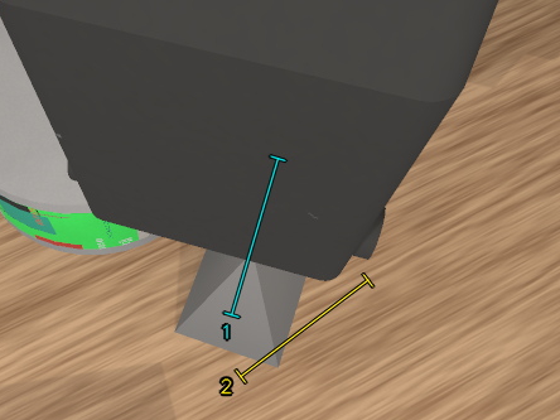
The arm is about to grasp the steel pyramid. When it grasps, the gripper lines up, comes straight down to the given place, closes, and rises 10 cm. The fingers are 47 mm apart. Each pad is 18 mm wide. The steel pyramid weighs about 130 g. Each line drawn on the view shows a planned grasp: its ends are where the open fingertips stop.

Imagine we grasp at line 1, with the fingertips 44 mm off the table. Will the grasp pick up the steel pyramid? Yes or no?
No
